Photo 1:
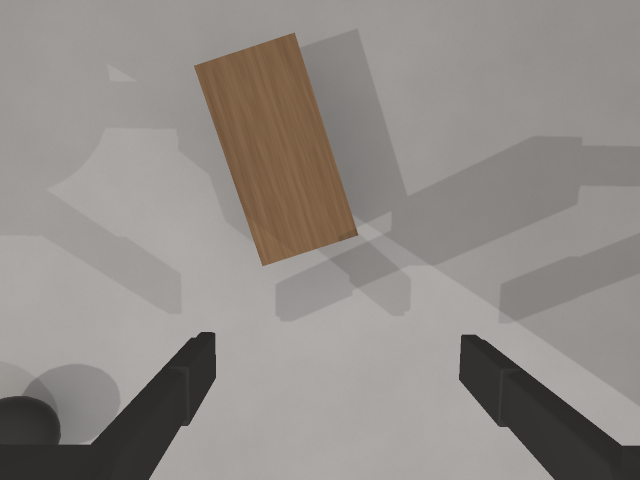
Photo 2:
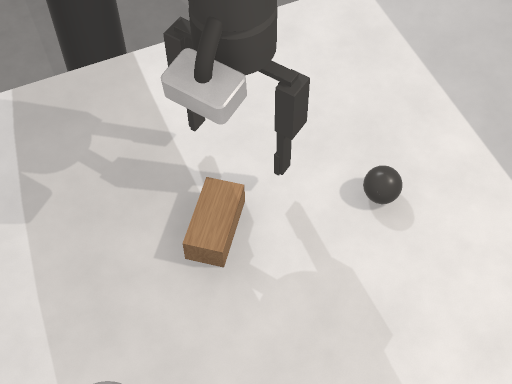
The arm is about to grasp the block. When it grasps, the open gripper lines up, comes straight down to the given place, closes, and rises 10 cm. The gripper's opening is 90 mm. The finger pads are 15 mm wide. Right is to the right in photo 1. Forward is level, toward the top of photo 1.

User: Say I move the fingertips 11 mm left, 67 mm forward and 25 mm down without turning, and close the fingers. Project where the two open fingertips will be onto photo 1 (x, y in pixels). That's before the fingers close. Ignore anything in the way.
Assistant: (201, 177) and (414, 181)

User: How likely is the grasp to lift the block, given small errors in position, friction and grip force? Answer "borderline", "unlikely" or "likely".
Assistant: likely
